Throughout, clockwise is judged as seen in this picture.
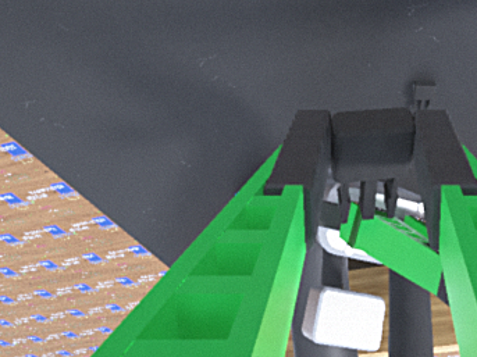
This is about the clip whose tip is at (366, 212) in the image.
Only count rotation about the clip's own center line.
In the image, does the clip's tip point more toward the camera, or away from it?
away

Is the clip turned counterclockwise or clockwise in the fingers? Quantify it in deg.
11 degrees counterclockwise
